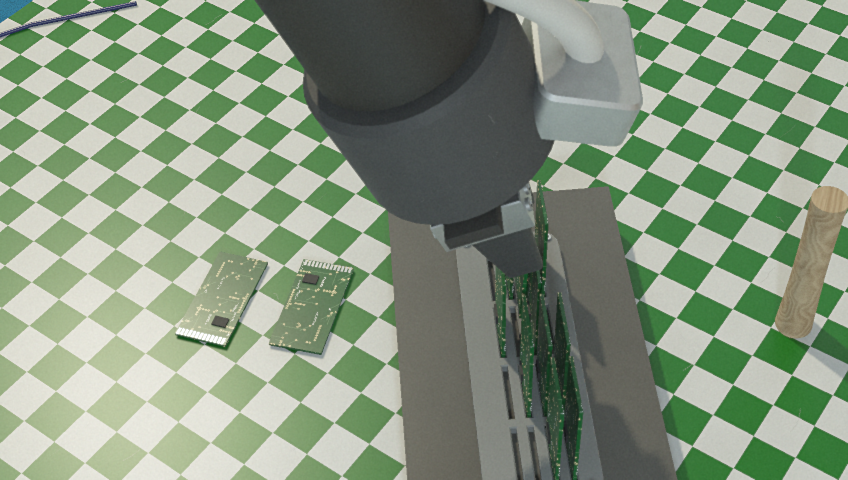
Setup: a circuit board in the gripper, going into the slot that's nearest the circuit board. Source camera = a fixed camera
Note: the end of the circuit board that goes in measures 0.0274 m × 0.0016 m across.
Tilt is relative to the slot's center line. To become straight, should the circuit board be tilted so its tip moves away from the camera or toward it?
It should be tilted so its tip moves toward the camera.
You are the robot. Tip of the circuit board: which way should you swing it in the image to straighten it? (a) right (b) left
a
